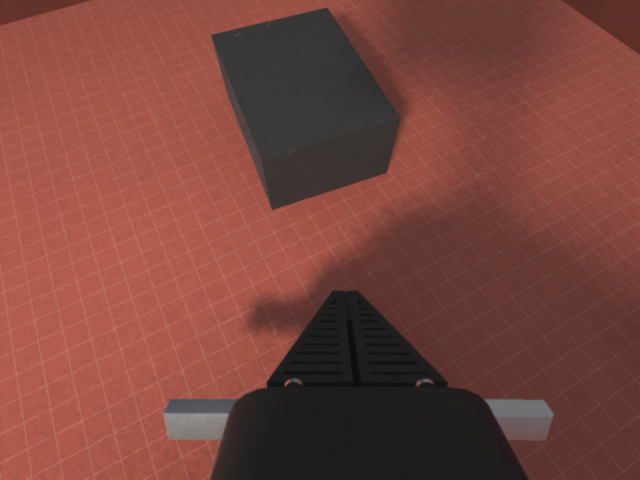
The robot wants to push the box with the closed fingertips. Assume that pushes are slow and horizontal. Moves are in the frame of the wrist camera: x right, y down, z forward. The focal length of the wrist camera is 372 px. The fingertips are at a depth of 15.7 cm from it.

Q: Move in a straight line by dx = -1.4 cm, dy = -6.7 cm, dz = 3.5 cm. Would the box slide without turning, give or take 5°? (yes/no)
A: yes
